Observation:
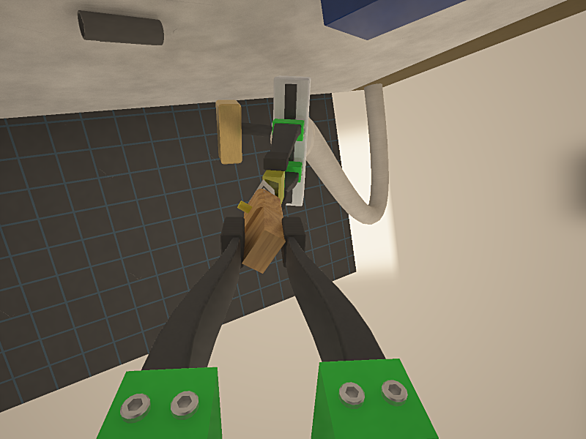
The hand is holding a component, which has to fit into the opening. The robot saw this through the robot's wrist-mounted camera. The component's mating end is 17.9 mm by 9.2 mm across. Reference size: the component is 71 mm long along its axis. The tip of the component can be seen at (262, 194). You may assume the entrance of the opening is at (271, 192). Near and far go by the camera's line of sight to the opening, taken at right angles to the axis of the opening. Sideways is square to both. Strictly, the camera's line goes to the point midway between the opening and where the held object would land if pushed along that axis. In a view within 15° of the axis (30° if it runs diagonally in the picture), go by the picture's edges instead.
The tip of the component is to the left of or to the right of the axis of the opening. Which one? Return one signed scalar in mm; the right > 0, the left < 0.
-4.7

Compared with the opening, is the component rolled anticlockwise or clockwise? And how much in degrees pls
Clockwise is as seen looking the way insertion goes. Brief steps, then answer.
Across its leading end, its midline runs from (255, 191) to (268, 198)
Matched to the opening, that would run from (254, 194) to (269, 194)
So it's rolled about 31° clockwise
Answer: 31° clockwise

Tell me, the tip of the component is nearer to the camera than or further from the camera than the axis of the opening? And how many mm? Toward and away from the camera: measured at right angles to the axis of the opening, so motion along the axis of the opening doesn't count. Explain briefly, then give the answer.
Leading end at (262, 194), opening at (271, 192)
Gap along the axis ≈ 22.6 mm
Pushed straight in, it lands at (267, 183)
Its miss has a component of 5.6 px nearer to the camera
Scale that way ≈ 1.38 px/mm
Offset = 5.6 / 1.38 = 4.1 mm
Answer: 4.1 mm nearer
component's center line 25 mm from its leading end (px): (262, 210)
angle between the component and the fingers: 0°
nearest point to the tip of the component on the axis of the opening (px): (266, 203)
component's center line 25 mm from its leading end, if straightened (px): (254, 209)
